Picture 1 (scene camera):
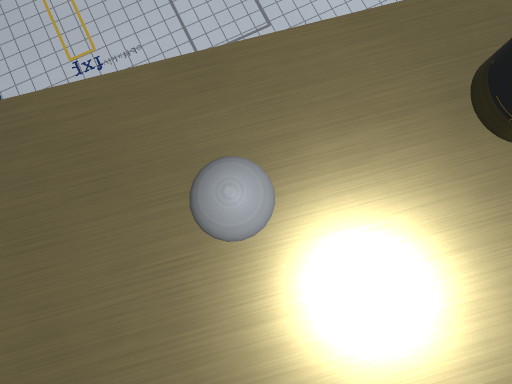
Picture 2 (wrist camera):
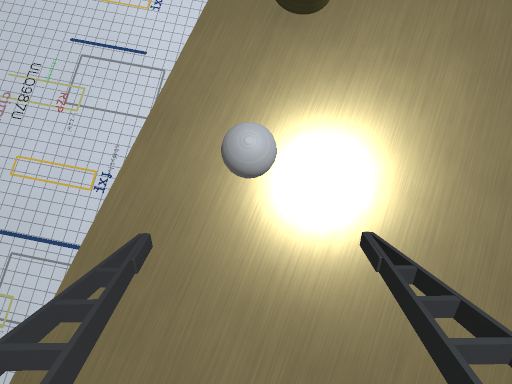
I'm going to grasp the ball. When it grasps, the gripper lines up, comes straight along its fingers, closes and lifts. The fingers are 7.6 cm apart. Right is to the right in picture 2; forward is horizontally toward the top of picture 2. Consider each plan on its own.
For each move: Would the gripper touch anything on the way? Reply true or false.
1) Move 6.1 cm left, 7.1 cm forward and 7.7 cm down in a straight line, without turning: true
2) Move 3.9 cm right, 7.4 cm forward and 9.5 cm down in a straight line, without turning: true
